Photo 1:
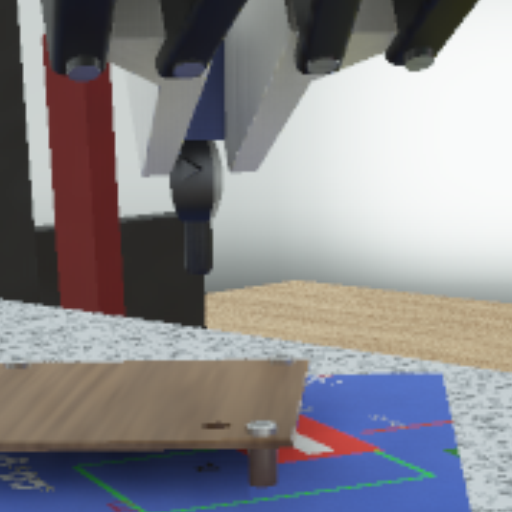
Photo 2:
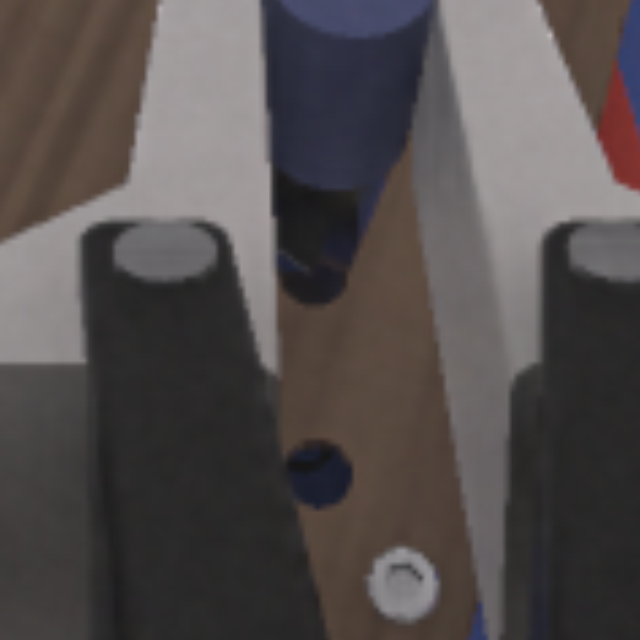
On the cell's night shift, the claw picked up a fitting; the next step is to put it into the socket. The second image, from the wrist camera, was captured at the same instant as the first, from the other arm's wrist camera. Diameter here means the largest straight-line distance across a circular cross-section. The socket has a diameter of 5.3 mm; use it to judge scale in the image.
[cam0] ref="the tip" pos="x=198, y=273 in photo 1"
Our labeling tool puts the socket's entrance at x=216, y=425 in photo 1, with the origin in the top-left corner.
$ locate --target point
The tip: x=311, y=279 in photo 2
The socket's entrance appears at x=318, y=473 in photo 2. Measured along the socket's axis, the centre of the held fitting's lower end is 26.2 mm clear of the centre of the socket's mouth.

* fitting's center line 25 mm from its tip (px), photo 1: x=195, y=121
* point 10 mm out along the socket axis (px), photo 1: x=214, y=369
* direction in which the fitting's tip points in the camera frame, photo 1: [0.00, 0.94, 0.33]
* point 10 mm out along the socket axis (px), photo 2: x=323, y=417
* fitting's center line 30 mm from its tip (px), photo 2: x=341, y=50
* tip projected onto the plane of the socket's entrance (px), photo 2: x=299, y=438
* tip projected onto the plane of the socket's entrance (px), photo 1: x=205, y=423
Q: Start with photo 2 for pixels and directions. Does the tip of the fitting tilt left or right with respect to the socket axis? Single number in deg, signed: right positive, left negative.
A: -1
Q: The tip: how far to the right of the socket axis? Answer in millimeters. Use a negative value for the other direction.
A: -1.7
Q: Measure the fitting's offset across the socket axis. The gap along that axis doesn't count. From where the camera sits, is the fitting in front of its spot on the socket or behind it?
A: behind
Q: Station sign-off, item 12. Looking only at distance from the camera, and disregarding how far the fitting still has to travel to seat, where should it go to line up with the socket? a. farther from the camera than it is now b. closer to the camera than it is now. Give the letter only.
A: b
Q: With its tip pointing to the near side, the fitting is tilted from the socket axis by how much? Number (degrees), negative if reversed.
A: -1
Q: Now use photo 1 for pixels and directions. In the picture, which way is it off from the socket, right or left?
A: left
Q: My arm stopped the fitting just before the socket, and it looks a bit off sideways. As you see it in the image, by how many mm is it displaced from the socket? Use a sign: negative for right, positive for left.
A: +1.9 mm
